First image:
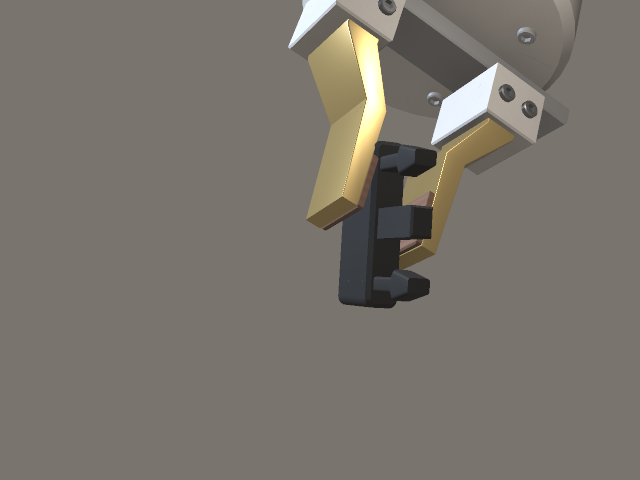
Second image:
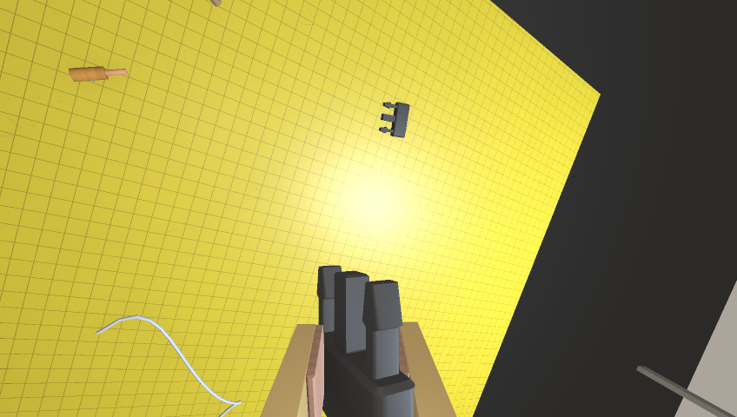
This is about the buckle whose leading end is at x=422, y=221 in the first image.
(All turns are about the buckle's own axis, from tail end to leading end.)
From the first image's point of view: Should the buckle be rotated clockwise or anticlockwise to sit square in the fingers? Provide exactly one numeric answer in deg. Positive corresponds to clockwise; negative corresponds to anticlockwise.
+24
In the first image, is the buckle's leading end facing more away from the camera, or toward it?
Toward
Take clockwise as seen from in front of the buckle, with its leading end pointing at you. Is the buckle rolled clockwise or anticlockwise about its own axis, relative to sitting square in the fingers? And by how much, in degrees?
24 deg anticlockwise
